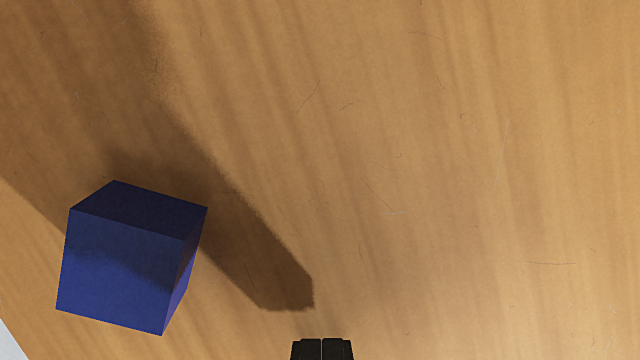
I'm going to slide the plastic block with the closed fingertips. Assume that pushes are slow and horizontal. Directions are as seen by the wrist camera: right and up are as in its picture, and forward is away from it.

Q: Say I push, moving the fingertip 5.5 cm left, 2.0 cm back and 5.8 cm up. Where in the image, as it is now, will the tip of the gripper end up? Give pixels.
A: (140, 191)

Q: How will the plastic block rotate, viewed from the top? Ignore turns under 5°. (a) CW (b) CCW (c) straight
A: b
